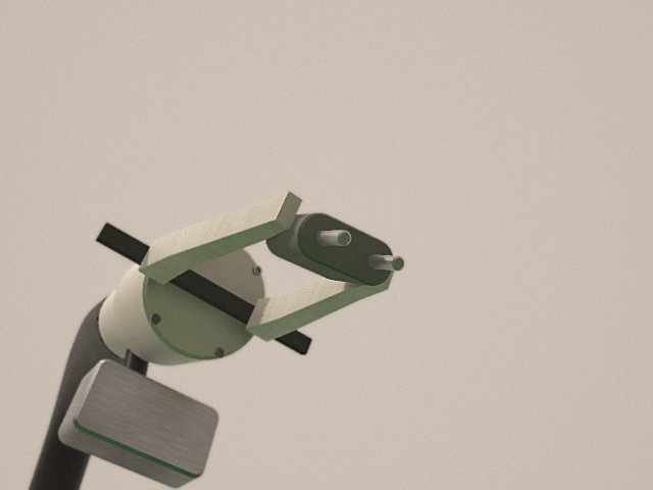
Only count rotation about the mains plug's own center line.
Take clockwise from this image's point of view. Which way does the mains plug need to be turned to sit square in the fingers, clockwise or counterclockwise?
Clockwise

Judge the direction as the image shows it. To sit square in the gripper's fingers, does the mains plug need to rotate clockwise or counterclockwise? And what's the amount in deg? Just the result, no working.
8 degrees clockwise

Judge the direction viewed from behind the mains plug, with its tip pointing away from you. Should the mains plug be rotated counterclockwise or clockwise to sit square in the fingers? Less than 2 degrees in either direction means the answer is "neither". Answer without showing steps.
Counterclockwise
